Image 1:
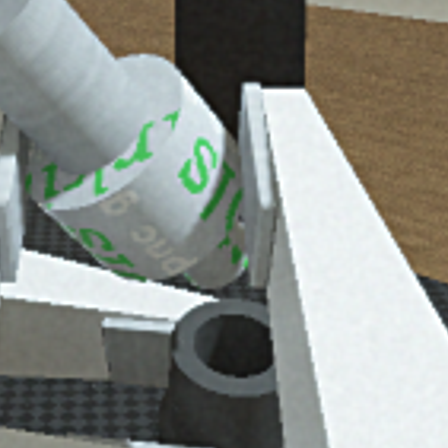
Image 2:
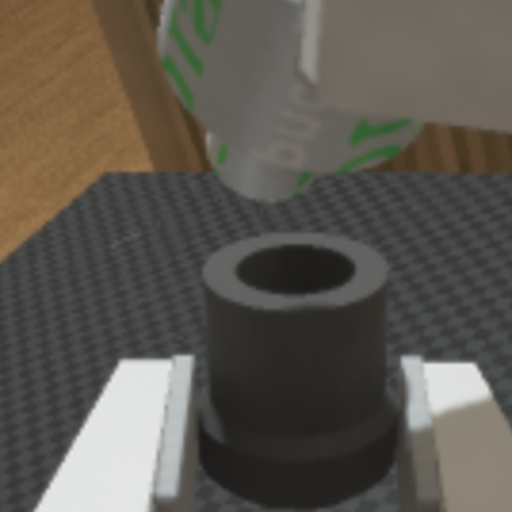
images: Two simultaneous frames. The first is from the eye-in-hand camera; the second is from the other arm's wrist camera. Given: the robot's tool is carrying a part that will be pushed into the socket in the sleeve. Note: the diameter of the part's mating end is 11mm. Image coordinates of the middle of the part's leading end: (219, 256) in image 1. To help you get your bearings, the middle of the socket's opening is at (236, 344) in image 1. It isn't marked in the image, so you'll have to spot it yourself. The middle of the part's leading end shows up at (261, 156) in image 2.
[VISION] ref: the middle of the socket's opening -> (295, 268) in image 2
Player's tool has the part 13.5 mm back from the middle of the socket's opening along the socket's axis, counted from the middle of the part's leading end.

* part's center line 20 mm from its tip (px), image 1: (144, 176)
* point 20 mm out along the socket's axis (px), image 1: (245, 239)
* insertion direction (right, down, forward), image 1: [0.01, 0.85, 0.53]
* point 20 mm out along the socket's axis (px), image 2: (293, 77)
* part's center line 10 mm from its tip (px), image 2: (287, 86)
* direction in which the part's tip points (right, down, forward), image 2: [-0.24, 0.47, 0.85]
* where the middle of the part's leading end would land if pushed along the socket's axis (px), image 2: (264, 284)
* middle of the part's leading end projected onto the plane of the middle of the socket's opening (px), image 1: (214, 325)
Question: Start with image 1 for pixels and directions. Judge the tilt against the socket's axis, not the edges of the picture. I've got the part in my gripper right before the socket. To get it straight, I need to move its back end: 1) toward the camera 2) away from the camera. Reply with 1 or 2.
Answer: 2
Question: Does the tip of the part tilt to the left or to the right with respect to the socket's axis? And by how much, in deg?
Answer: 32 deg right
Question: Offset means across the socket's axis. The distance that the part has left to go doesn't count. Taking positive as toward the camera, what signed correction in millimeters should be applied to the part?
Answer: +3 mm
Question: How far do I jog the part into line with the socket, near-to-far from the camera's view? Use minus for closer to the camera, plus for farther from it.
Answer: -3 mm
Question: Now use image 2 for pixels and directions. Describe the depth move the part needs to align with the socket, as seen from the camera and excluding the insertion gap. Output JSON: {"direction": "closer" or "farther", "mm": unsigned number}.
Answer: {"direction": "farther", "mm": 4}
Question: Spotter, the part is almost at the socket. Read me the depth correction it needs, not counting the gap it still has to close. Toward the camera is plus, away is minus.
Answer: -4 mm
